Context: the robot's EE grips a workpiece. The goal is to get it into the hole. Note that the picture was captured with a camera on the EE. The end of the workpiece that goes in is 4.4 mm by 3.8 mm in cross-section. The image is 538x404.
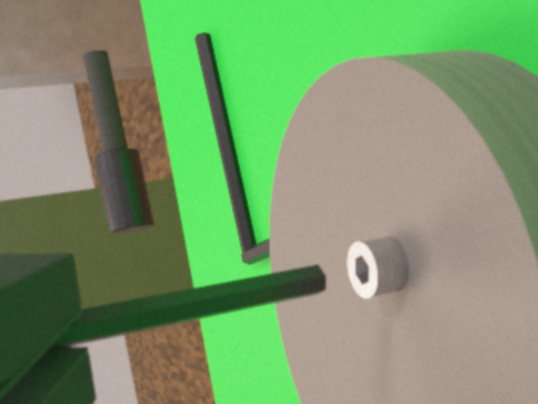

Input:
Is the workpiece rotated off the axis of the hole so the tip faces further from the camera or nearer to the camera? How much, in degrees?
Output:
5° further

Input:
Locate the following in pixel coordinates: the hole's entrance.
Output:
(361, 270)

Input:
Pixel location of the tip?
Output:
(319, 279)

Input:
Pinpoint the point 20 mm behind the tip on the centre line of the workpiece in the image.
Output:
(185, 305)

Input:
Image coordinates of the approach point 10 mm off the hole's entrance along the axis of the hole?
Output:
(298, 283)

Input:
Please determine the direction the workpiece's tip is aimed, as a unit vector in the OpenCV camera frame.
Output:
[0.86, -0.20, 0.47]

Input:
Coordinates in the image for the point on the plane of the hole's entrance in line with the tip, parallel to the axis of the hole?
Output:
(362, 270)

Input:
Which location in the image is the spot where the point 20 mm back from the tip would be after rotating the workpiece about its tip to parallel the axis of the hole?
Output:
(181, 307)

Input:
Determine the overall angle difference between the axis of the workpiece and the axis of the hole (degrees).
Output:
5

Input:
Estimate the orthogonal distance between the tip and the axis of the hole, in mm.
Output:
0.1
